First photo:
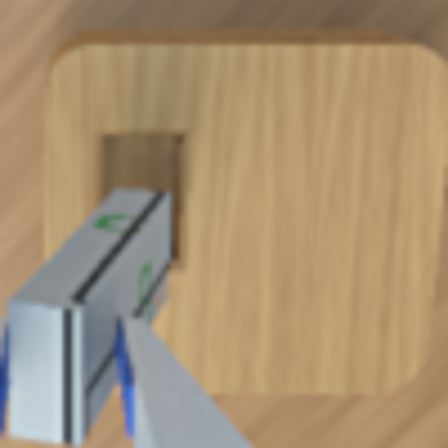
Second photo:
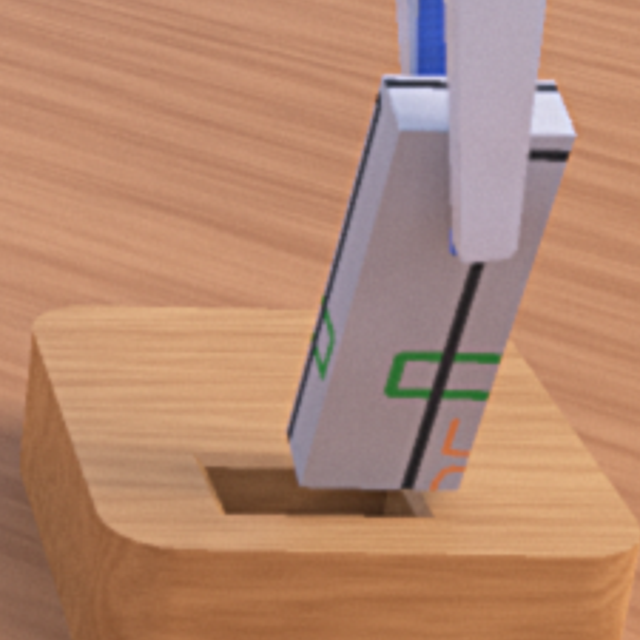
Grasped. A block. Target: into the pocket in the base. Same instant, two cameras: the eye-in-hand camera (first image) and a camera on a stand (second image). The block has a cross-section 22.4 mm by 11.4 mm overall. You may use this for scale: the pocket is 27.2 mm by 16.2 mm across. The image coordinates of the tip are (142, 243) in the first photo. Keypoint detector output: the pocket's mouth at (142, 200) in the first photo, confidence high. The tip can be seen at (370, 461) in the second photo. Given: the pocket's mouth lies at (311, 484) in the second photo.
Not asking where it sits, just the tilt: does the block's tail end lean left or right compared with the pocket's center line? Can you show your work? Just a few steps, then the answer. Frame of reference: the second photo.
Tip at (370, 461)
30 mm back along its center line: (418, 302)
If it were straight, that would be at (400, 266)
The difference has a component of 22.3 px right
At about 7.58 px/mm, that's 22.3 / 7.58 = 2.9 mm
Its tail end leans asin(2.9 / 30) = 6° that way, so its tip points left
So: right
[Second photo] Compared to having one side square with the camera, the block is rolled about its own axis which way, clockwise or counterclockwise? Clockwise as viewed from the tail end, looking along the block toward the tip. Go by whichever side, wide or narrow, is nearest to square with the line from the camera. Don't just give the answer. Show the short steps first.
Across its tip, its midline runs from (292, 459) to (448, 463)
Square to the camera, that would run from (293, 439) to (449, 484)
So it's rolled about 22° counterclockwise
So: counterclockwise
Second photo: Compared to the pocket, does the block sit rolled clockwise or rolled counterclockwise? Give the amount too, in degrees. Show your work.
Across its tip, its midline runs from (292, 459) to (448, 463)
Matched to the pocket, that would run from (292, 459) to (448, 463)
So it's rolled about 0°
So: 0°
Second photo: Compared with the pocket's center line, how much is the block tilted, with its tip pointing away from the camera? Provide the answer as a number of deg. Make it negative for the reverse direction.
17
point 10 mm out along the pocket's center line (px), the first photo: (145, 215)
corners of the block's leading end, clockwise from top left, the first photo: (116, 188), (171, 193), (168, 297), (115, 291)
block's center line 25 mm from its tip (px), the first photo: (110, 285)
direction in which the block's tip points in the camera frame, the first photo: [0.30, -0.27, 0.91]
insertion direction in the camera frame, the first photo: [0.00, -0.28, 0.96]
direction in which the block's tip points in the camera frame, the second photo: [-0.05, 0.73, 0.68]
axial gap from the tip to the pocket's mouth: 3.8 mm
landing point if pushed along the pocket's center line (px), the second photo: (367, 485)
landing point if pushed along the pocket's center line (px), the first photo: (141, 237)
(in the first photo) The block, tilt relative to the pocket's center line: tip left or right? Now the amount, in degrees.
17° right
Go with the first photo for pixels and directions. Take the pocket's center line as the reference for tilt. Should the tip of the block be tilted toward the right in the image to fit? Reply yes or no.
no
